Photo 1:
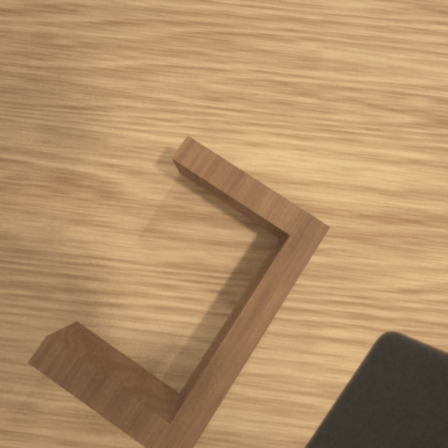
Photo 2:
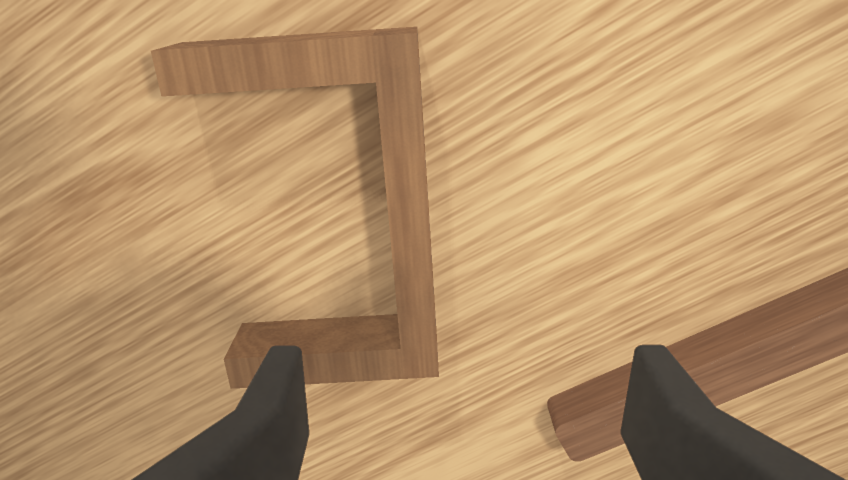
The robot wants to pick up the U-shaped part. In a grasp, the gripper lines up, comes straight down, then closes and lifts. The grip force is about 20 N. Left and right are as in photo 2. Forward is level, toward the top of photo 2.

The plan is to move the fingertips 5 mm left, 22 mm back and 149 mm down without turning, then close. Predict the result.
It's held firmly, and lifts cleanly.

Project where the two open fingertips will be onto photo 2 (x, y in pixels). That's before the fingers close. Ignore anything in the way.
(356, 223) and (504, 223)

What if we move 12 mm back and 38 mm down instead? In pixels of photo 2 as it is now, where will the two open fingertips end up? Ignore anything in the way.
(333, 341) and (576, 340)

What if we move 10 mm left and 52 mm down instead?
(302, 277) and (534, 277)

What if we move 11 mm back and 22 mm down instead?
(324, 372) and (593, 371)

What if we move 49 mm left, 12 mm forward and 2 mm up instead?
(46, 350) and (388, 349)
